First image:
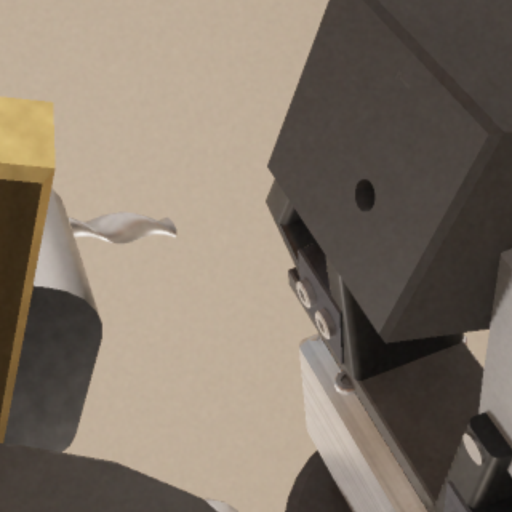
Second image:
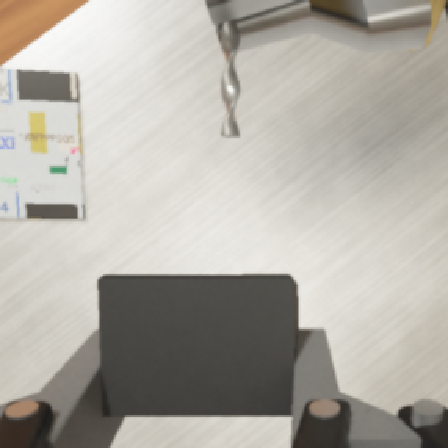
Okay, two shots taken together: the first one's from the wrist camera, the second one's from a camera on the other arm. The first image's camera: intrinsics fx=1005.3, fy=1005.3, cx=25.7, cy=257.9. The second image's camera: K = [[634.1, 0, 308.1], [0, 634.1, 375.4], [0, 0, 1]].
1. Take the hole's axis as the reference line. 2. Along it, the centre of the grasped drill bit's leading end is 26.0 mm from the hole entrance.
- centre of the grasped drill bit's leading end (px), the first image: [170, 227]
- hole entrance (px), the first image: [364, 195]
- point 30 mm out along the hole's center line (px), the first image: [137, 214]
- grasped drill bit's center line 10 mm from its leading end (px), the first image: [90, 229]
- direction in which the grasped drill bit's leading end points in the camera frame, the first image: [0.94, -0.03, 0.33]
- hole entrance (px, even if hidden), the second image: [228, 277]
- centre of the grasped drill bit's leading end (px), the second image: [230, 136]
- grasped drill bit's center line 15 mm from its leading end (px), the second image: [230, 55]
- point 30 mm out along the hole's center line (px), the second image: [225, 116]
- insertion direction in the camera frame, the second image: [0.00, 0.99, 0.10]
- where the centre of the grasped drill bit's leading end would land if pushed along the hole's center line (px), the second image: [233, 276]
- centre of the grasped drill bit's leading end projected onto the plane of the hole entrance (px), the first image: [365, 209]
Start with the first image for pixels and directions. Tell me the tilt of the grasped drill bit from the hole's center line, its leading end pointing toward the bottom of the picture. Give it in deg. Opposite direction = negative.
3
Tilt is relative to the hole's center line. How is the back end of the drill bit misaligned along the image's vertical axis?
Tilted up
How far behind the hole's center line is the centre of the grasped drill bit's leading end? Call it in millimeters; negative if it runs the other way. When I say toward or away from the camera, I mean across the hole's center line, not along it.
0.2
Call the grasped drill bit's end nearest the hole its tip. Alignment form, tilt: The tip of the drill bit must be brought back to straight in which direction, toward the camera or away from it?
The tip must be brought back 3° toward the camera.
